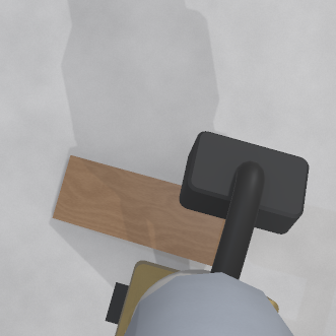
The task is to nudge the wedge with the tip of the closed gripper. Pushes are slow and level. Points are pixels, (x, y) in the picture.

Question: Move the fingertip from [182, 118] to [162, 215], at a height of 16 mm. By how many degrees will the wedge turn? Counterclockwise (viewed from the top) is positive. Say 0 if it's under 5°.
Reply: 0
